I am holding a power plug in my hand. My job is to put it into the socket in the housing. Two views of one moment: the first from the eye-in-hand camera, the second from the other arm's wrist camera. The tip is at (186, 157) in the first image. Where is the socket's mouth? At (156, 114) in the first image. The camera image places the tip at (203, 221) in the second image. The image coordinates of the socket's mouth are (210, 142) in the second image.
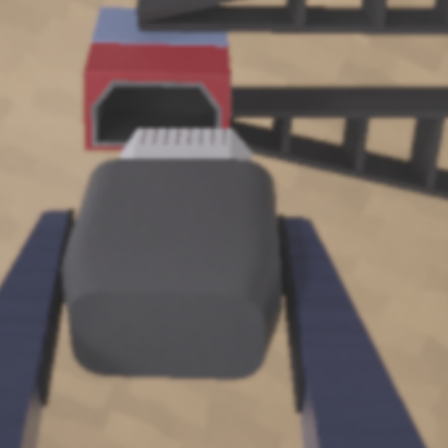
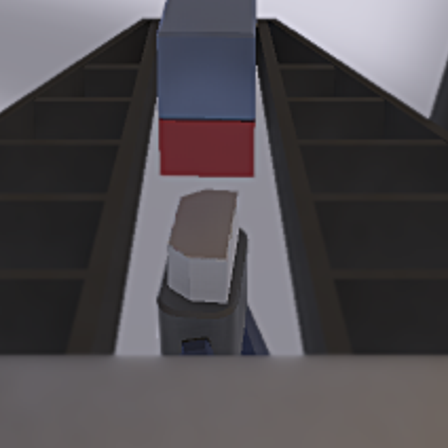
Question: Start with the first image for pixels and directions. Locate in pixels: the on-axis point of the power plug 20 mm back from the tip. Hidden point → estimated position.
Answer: (174, 263)
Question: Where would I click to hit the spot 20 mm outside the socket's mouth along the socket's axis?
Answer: (150, 201)
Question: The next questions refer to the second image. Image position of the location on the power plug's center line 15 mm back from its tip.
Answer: (204, 294)
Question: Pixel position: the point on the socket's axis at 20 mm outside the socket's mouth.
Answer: (211, 246)
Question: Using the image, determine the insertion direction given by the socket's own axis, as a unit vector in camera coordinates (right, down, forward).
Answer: [-0.01, -0.94, -0.34]
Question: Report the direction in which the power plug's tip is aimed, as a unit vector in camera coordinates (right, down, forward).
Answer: [-0.01, -0.91, -0.40]
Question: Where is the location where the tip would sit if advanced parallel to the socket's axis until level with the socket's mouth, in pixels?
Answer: (202, 156)
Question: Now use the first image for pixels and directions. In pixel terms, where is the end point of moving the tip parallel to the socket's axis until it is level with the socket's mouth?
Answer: (187, 110)
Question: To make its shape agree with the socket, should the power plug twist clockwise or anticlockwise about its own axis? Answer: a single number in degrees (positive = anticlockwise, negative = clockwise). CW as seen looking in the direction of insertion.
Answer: -4
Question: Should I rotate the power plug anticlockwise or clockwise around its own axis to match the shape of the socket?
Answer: clockwise
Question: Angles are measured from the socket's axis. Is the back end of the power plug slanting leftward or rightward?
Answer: It slants leftward.
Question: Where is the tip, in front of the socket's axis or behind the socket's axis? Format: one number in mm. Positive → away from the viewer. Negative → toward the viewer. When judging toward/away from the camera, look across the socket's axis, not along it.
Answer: -1.1
